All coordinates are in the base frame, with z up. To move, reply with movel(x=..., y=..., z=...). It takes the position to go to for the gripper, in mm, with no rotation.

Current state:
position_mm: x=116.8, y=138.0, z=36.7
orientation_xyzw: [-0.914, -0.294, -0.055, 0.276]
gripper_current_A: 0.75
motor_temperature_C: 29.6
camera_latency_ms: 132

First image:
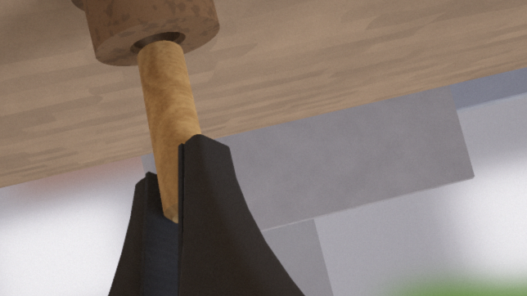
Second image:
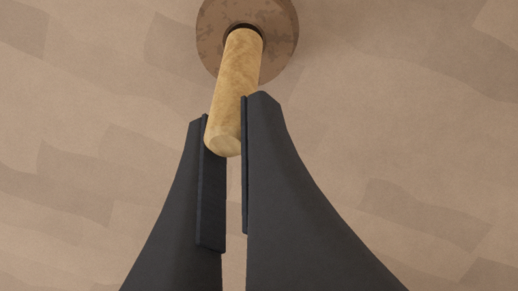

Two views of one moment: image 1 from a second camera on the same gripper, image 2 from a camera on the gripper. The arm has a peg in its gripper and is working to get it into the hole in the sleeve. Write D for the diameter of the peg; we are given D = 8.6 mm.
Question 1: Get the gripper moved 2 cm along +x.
movel(x=136.8, y=138.0, z=36.7)

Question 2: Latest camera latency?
132 ms
